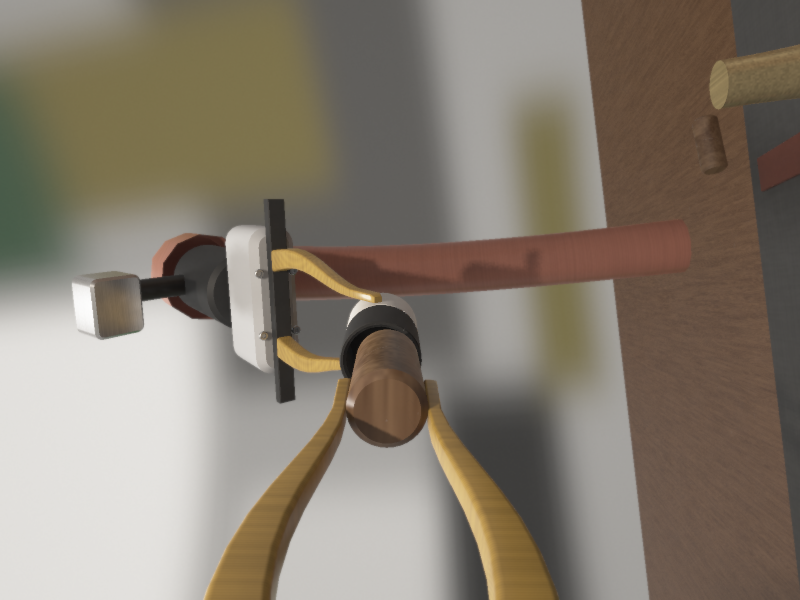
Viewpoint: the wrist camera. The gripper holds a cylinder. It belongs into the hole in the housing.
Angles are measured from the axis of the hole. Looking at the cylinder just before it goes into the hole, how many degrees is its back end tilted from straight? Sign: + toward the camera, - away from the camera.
+5°
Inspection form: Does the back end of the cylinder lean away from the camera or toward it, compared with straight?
The back end leans 5° toward the camera.
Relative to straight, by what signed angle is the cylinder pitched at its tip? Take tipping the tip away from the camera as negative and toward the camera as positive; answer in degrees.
-5°
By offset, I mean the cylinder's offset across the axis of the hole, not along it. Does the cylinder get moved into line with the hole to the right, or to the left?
left
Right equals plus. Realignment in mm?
-2 mm
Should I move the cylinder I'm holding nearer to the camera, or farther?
I should move it farther.
